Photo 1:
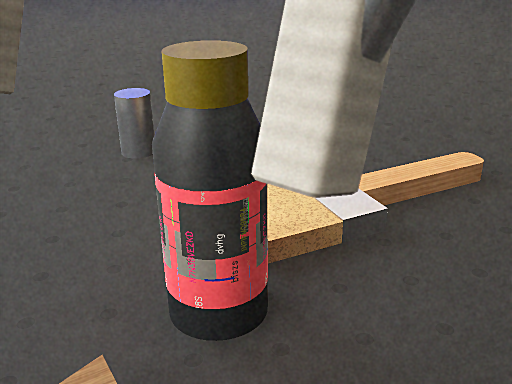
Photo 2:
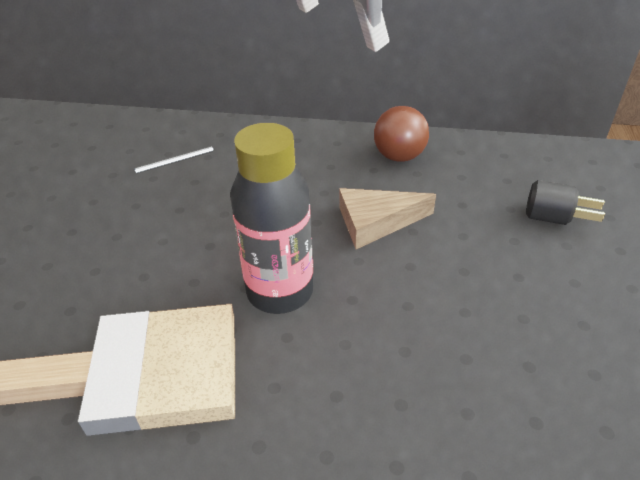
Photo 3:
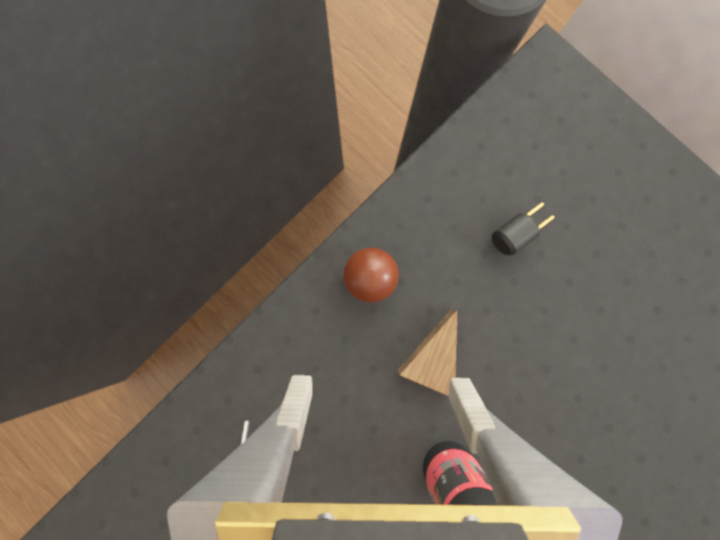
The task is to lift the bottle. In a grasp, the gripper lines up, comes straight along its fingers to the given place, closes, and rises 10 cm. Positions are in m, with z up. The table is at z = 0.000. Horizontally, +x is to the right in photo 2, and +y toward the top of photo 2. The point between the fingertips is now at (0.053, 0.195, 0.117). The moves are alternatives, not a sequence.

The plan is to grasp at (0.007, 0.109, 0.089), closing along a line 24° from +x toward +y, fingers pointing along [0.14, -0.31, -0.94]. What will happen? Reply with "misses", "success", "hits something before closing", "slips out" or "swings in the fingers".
slips out

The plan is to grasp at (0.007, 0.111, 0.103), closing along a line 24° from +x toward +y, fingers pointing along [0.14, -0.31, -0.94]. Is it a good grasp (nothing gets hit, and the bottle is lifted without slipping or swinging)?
No.

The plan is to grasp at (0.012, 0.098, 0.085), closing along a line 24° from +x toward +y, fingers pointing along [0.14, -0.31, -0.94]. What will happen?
It's held firmly, and lifts cleanly.

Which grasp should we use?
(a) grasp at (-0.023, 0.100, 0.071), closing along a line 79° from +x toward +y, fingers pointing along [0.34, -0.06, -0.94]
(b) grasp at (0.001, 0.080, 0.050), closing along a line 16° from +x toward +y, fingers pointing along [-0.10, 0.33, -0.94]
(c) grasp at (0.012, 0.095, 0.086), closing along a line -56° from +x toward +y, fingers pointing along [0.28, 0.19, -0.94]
(c)

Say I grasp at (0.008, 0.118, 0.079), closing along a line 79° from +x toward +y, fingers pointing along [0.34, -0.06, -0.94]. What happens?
A finger hits the bottle on the way in.

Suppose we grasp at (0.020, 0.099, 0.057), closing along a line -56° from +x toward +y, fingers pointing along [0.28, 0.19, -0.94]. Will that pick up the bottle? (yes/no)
yes

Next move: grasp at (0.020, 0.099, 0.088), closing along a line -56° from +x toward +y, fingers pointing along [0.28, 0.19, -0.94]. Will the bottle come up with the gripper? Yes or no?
Yes

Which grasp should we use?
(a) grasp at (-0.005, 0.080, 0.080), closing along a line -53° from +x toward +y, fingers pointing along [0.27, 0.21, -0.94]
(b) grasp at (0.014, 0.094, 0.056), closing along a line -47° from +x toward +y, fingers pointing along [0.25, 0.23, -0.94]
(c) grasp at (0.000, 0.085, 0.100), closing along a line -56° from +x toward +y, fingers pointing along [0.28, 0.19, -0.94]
(b)

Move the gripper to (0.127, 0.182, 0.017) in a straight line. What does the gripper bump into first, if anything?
The ball
